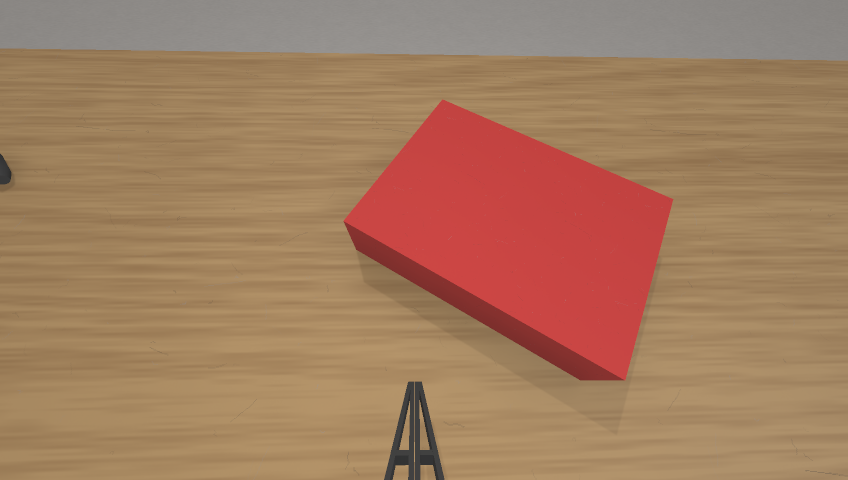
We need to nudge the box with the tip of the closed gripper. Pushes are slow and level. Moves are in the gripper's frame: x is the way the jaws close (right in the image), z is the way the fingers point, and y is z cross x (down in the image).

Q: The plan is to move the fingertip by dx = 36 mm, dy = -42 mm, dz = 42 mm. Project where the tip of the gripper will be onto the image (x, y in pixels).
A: [491, 246]

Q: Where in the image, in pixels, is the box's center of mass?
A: [504, 226]

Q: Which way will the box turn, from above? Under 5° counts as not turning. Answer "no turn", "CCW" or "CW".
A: no turn

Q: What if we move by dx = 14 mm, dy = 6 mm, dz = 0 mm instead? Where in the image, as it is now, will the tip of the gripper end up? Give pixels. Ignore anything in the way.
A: [449, 397]
